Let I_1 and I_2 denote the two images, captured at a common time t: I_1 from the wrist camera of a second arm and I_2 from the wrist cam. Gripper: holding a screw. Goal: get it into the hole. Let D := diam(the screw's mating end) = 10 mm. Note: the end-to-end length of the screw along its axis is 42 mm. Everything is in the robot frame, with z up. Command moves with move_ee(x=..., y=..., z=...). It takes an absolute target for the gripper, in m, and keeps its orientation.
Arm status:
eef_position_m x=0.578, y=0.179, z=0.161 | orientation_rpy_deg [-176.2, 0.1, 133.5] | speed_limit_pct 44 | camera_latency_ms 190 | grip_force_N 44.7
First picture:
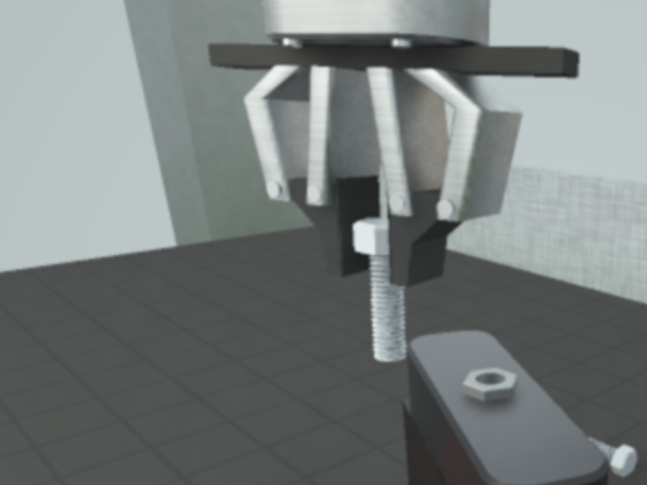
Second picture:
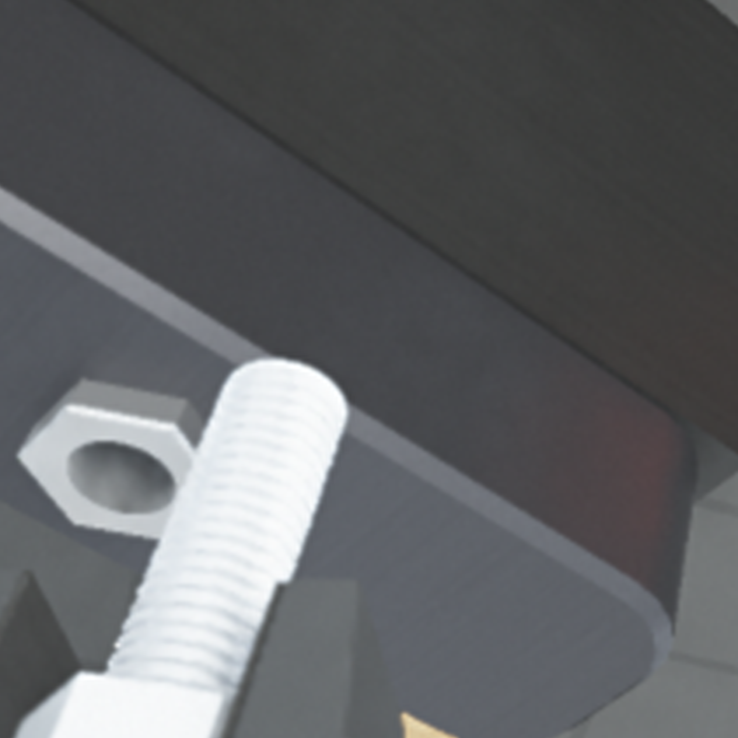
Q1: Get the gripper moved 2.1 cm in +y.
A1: move_ee(x=0.578, y=0.200, z=0.161)
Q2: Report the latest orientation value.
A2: [-176.2, 0.1, 133.5]
